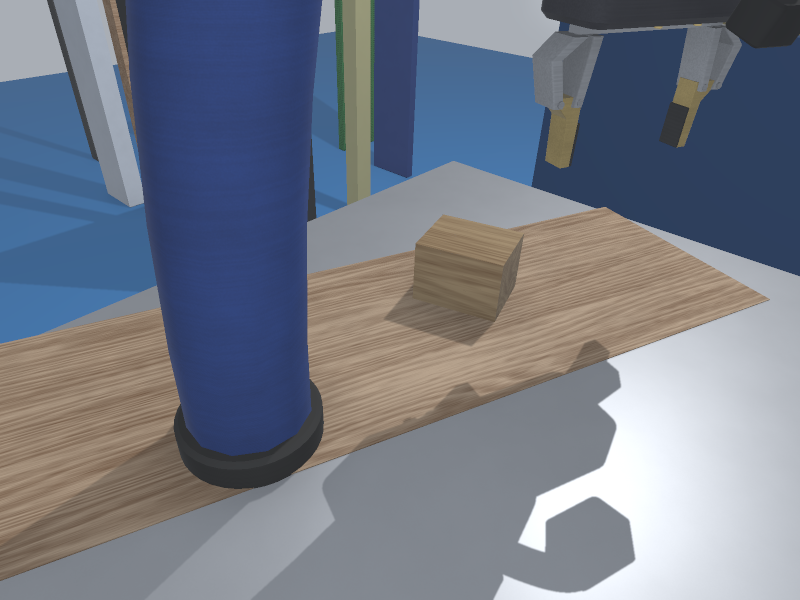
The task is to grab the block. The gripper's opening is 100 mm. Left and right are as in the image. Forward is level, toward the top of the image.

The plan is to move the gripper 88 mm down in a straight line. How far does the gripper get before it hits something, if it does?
All the way
